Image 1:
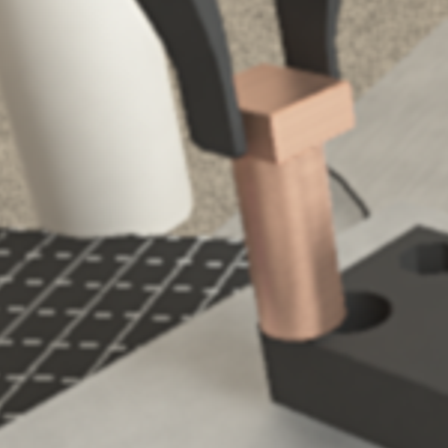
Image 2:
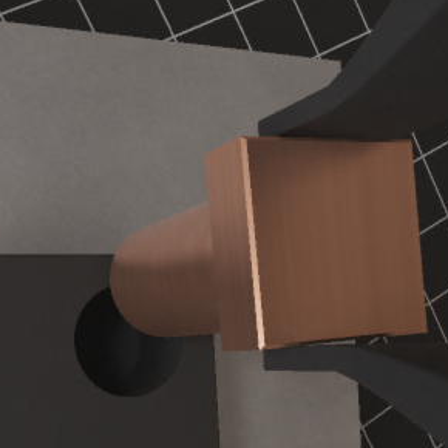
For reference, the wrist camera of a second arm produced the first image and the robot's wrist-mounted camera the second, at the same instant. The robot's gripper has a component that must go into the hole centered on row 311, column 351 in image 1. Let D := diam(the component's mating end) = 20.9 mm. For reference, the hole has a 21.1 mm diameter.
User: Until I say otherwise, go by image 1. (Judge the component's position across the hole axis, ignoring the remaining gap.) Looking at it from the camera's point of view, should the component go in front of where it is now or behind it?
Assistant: behind

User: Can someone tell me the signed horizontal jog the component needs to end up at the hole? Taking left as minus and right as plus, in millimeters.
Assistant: +12.2 mm
